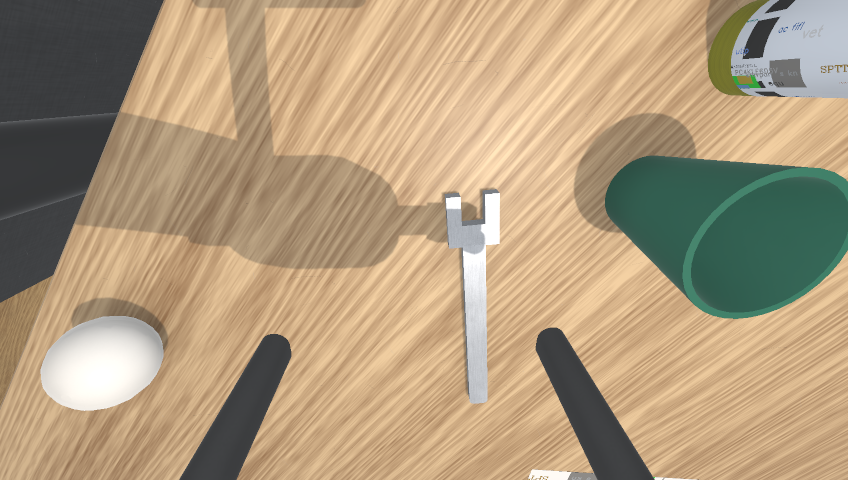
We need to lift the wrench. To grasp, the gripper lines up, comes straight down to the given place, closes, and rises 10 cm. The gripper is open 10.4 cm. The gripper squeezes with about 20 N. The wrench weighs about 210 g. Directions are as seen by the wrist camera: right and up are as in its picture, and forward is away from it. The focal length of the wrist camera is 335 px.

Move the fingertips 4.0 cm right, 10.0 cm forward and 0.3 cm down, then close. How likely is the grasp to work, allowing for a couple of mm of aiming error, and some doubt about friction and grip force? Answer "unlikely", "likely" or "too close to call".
likely
